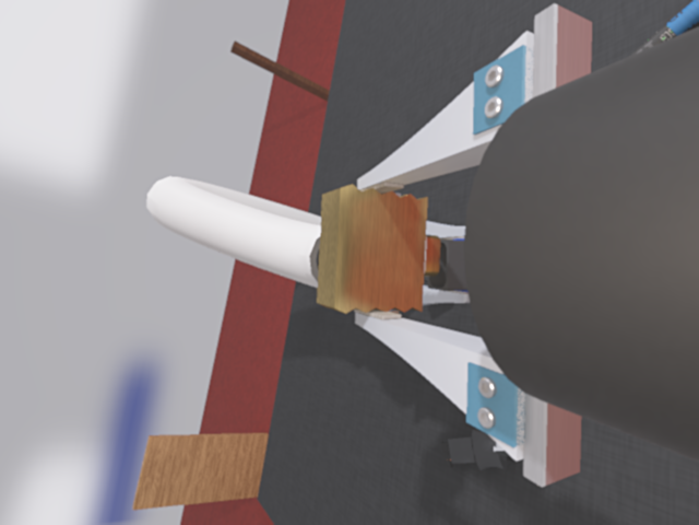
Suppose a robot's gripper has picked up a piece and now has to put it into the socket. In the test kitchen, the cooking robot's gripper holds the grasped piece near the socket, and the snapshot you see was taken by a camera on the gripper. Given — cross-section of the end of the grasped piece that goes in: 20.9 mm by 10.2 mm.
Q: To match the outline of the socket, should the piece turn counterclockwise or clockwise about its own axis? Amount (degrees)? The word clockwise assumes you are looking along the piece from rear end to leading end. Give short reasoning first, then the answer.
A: Across its leading end, its midline runs from (432,275) to (434,236)
Matched to the socket, that would run from (432,275) to (434,236)
So it's rolled about 0°
=> 0 degrees
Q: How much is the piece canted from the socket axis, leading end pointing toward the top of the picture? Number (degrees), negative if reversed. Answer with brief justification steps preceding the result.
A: Leading end at (433,255)
50 mm back along its center line: (348,249)
If it were straight, that would be at (347,254)
The difference has a component of 4.3 px toward the top of the picture
At about 2.2 px/mm, that's 4.3 / 2.2 = 2.0 mm
Its rear end leans asin(2.0 / 50) = 2° that way, so its leading end points toward the bottom of the picture
=> -2
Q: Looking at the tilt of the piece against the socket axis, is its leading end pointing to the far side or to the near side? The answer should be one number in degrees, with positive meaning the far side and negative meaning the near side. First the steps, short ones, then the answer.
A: Leading end at (433,255)
50 mm back along its center line: (348,249)
If it were straight, that would be at (347,254)
The difference has a component of 0.0 px to the near side
At about 1.01 px/mm, that's 0.0 / 1.01 = 0.0 mm
Its rear end leans asin(0.0 / 50) = 0° that way
=> 0
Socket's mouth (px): (437,264)
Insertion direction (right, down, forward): [0.88, 0.01, 0.47]
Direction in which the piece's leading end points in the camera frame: [0.88, 0.04, 0.47]
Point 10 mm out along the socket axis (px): (422,264)
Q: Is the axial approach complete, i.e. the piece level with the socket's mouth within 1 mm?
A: No
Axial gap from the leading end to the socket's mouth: 4.5 mm
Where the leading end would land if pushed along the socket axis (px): (440,256)
